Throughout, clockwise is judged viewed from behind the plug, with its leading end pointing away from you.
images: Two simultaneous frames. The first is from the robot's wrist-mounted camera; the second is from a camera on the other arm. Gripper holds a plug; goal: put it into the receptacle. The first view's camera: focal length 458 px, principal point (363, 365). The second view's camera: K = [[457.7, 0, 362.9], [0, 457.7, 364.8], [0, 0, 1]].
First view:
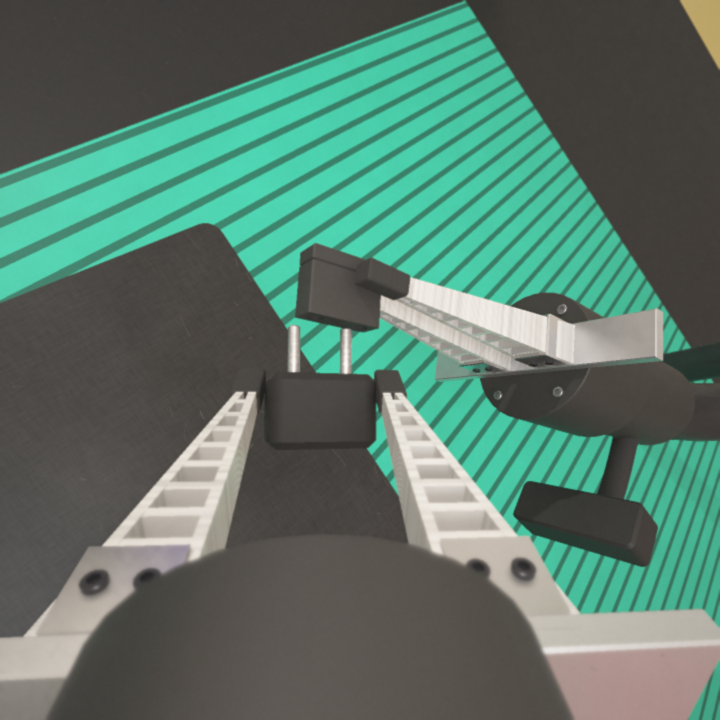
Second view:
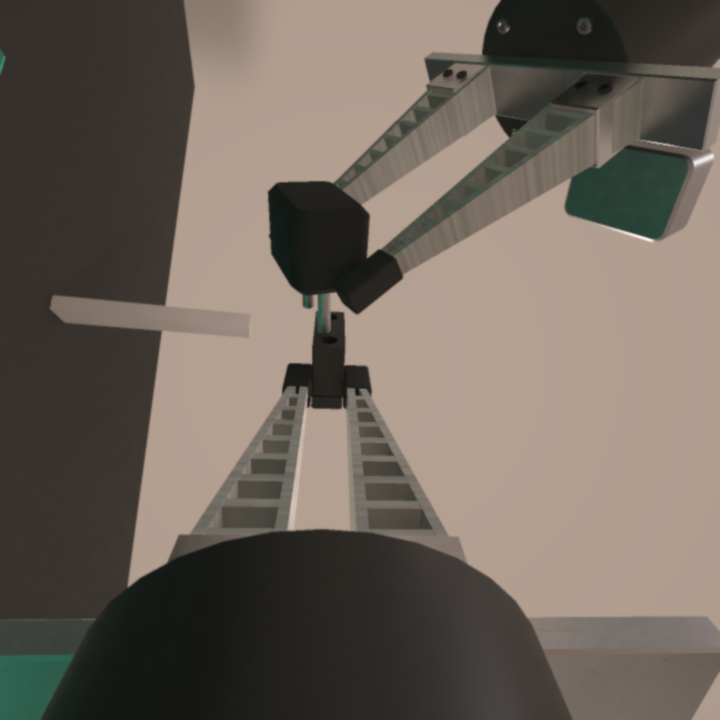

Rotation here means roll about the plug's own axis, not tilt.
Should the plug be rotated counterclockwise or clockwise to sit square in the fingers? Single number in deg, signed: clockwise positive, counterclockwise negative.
-11
